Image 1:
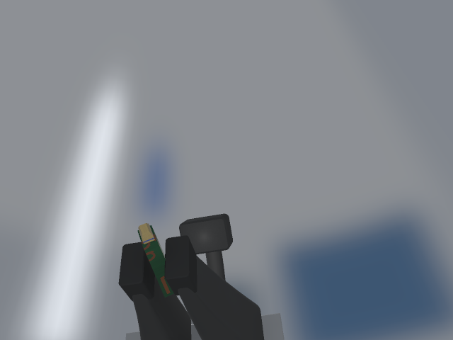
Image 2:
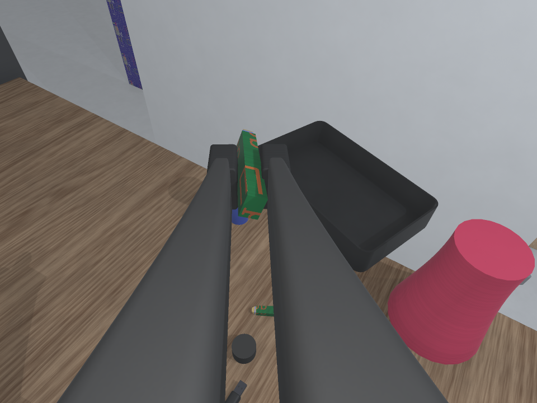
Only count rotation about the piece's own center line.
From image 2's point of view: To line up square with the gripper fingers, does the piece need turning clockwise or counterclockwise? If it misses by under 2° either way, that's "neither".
Counterclockwise
